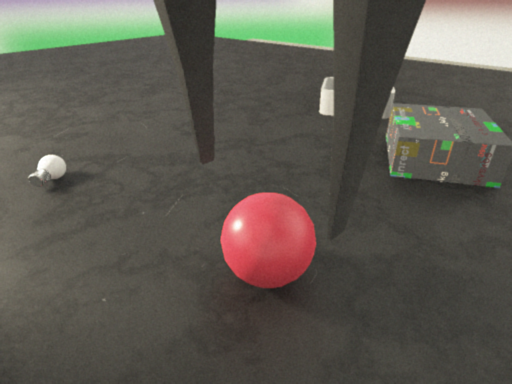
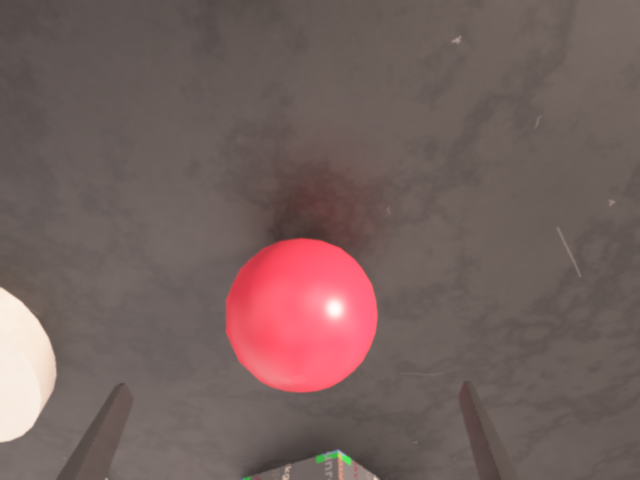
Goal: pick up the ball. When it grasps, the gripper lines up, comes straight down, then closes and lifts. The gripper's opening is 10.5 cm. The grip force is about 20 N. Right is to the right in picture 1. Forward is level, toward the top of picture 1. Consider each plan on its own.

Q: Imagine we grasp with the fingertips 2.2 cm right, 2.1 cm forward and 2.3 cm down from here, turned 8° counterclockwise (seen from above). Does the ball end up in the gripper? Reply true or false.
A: false

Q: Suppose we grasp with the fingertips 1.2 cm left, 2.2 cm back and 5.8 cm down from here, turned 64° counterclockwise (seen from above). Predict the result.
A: A finger catches its edge, and pushes it aside.

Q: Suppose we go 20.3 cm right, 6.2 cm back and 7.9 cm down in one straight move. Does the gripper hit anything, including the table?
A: Yes

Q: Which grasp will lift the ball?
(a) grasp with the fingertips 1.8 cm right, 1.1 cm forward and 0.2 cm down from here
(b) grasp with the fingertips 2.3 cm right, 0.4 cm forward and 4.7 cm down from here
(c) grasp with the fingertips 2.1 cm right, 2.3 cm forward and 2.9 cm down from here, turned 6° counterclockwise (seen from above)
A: (b)

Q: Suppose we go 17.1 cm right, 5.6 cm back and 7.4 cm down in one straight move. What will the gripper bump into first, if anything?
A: The ball
